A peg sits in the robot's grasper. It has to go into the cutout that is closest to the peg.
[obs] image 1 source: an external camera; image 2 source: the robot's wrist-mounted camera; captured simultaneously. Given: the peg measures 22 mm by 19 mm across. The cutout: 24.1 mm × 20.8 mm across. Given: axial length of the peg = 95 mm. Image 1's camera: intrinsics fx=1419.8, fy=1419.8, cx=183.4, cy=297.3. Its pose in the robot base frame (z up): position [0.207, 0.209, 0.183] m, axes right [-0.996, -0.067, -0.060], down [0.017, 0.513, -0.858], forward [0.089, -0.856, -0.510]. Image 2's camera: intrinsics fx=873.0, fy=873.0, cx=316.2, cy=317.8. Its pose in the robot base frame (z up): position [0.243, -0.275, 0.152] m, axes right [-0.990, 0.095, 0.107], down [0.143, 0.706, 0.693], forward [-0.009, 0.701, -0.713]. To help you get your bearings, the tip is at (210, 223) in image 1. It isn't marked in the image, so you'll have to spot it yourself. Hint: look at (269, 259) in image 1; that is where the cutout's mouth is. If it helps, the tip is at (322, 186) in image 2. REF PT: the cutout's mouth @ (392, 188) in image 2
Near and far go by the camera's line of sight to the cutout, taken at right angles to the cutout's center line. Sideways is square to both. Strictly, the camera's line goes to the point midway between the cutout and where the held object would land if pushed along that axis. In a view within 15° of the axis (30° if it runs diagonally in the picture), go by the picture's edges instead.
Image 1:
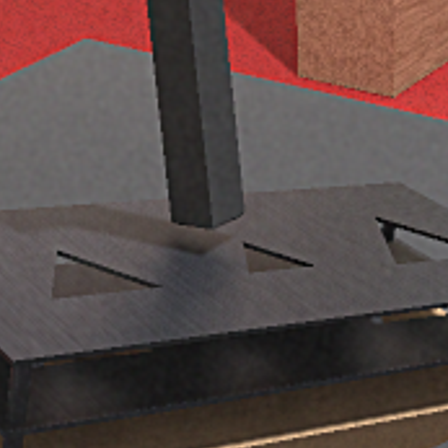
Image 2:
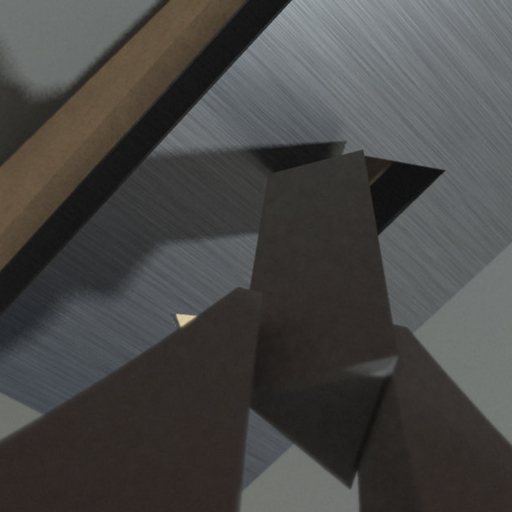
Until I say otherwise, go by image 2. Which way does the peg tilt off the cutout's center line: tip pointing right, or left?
right
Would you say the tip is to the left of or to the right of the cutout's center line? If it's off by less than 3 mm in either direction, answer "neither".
left
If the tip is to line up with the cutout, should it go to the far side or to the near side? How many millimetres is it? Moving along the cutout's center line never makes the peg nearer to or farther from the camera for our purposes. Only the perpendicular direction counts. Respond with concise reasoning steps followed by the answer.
Image 2: tip at (322, 186), cutout at (392, 188)
Image 1: tip at (210, 223), cutout at (269, 259)
Let g be the gap along the axis, d the offset away from image 2's camera, and s the offset to the right in image 2
s ≈ -12.8 mm
In image 2 it looks -10.5 mm out along the axis: 0.56 g + 0.83 d + 0.04 s = -10.5
In image 1 it looks 7.3 mm out along the axis: 0.93 g - 0.31 d + 0.18 s = 7.3
Solving: g = 5.2 mm, d = -15.5 mm
Answer: far side, 15.5 mm
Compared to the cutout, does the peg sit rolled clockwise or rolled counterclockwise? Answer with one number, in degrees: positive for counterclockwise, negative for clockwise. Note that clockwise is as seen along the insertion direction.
31
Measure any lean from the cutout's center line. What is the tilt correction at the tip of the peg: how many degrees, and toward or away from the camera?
16° toward the camera
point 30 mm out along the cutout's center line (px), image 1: (287, 161)
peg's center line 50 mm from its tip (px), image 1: (191, 50)
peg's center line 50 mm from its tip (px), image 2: (324, 276)
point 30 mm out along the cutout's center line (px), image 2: (442, 249)
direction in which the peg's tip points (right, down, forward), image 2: [0.00, -0.45, 0.89]
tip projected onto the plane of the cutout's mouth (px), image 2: (316, 177)
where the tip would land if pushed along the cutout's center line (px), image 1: (207, 240)
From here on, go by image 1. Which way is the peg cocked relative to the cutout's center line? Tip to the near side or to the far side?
near side
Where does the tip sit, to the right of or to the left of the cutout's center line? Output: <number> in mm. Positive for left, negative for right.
18.6
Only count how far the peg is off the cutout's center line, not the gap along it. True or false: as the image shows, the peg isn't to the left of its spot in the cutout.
False
